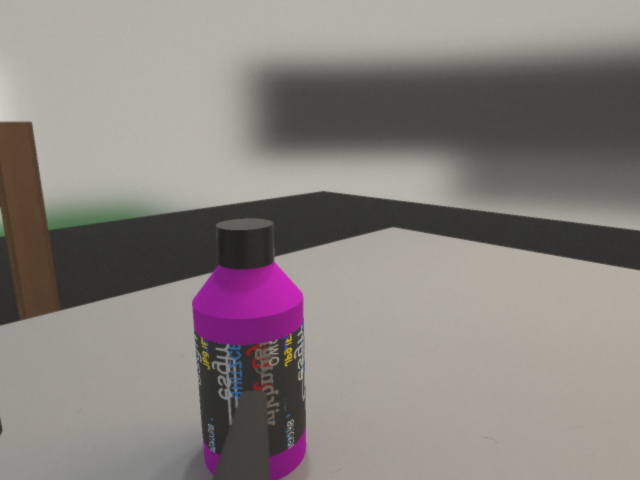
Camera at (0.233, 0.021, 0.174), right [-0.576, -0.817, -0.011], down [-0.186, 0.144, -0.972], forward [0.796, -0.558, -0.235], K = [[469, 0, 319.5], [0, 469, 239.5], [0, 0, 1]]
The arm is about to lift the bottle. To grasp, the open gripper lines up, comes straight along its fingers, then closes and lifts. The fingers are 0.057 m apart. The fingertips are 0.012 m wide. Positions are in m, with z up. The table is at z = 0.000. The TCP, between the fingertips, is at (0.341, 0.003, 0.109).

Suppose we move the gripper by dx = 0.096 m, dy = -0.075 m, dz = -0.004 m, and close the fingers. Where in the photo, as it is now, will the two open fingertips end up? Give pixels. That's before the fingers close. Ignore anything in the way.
(177, 273) and (294, 271)

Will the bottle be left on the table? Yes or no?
Yes
